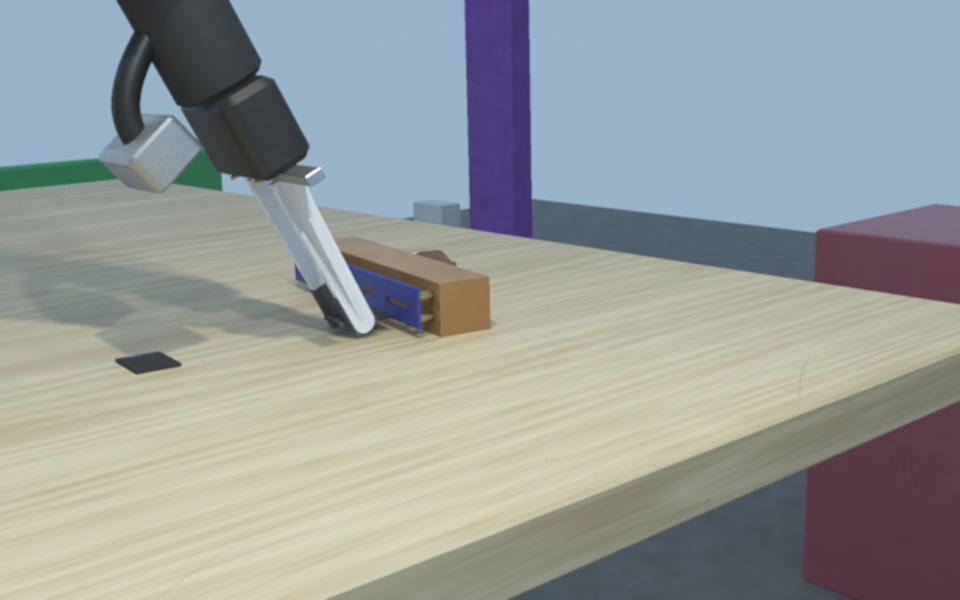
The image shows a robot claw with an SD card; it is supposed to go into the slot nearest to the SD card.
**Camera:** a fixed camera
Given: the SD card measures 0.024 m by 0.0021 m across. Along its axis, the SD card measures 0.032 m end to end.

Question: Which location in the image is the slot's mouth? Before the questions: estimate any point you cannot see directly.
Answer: (396, 302)
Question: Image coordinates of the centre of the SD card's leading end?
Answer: (383, 312)
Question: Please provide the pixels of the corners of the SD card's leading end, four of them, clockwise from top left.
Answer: (375, 307), (392, 314), (392, 318), (375, 311)
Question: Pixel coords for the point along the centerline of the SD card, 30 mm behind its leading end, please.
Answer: (335, 320)
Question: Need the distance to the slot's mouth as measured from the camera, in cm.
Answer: 68.6 cm
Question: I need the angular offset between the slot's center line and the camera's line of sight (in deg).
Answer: 64°
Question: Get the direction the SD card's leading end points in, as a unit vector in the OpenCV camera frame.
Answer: [0.88, -0.14, 0.46]
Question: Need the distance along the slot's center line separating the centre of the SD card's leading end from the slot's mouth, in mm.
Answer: 2.3 mm
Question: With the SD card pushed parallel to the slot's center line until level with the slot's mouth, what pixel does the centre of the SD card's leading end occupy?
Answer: (387, 312)
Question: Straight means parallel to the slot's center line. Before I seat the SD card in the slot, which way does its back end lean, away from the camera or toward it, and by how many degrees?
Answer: Away from the camera, by 2 degrees.
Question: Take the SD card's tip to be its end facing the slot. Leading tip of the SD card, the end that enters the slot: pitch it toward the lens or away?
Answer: Away
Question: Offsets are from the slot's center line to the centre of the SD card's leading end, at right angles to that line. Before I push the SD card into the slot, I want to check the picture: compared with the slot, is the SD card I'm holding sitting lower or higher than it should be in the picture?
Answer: lower
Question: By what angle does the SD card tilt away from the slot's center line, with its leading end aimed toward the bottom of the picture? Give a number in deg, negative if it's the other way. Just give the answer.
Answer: 0
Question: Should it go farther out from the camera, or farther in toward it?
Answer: Farther in toward the camera, 13.2 mm.
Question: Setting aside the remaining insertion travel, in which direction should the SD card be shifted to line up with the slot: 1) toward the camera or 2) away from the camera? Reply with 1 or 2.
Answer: 1
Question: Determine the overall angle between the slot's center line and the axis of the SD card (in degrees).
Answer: 2°
